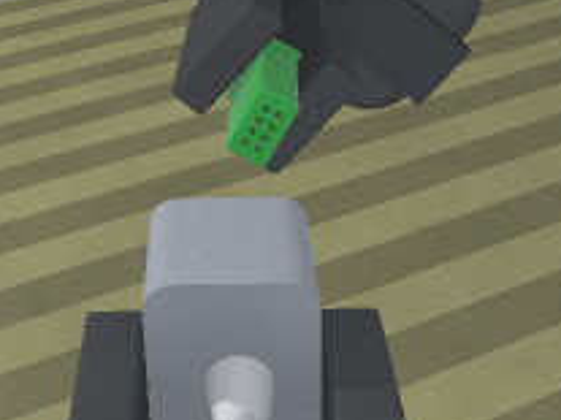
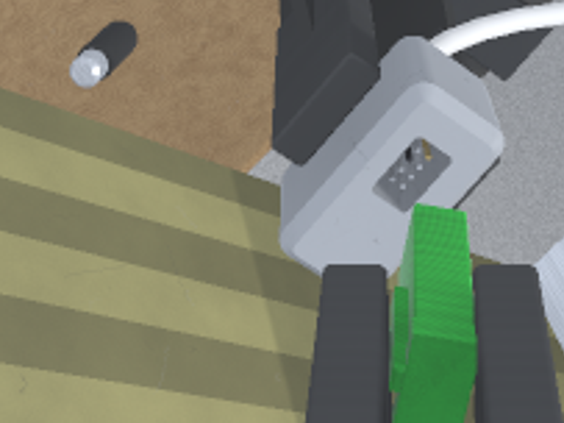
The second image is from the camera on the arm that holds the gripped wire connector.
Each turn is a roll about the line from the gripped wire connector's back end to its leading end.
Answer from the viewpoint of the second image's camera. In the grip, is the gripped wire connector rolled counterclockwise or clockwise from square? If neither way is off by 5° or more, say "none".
clockwise
